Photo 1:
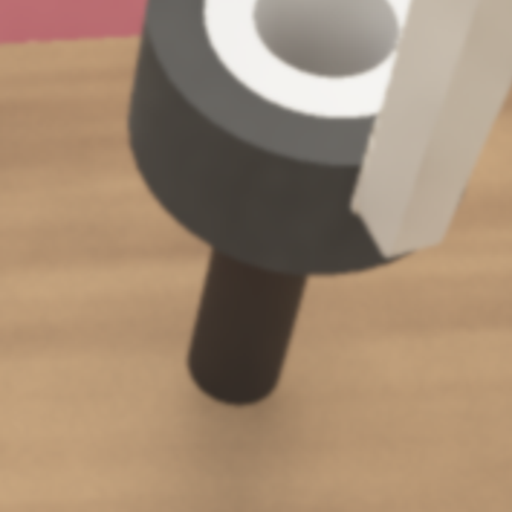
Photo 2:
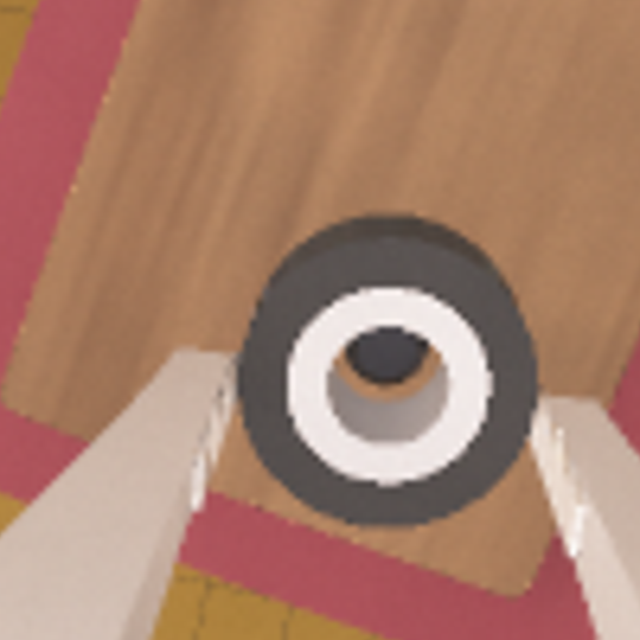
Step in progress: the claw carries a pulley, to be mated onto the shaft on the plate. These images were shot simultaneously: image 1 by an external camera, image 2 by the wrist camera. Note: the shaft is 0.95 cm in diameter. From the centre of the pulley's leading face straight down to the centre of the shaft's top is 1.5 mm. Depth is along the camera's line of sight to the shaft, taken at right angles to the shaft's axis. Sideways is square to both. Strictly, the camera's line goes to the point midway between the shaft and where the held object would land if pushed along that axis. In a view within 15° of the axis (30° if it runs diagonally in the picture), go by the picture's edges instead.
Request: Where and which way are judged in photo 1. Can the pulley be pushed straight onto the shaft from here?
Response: Yes. It's lined up and straight, so push it straight on.
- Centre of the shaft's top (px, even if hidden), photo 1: (287, 152)
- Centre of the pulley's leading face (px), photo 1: (295, 140)
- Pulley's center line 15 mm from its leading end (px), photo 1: (321, 38)
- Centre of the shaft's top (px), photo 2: (386, 349)
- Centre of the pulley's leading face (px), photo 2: (386, 347)
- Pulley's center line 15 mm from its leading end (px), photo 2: (388, 381)
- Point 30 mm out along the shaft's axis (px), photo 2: (389, 422)
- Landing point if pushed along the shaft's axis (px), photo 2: (386, 344)
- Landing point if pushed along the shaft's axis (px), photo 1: (293, 150)
